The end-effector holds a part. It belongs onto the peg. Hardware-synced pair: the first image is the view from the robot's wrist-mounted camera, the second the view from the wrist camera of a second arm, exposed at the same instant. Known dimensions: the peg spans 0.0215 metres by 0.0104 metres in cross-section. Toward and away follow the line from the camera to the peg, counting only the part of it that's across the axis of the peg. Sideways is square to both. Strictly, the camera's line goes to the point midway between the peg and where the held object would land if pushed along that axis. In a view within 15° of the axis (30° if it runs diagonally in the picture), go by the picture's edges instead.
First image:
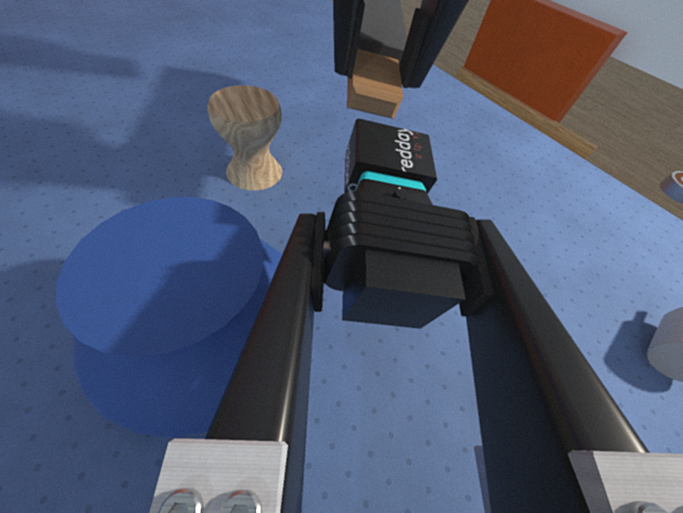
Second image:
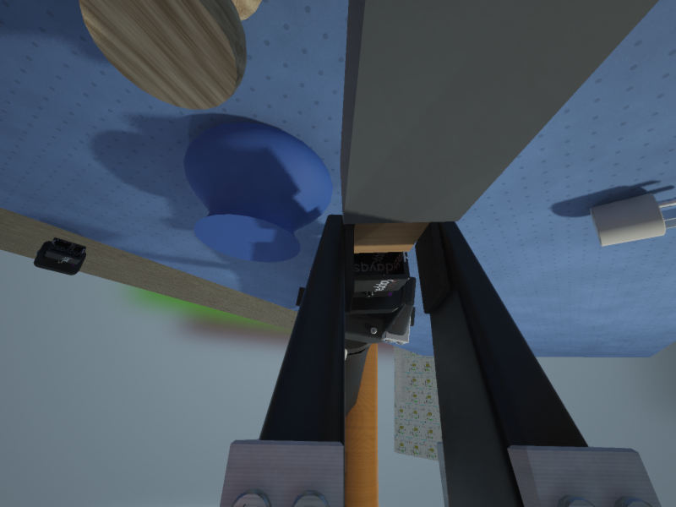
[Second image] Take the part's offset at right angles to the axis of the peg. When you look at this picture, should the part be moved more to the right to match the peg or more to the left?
left

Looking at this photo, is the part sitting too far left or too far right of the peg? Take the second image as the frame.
It's sitting too far right.
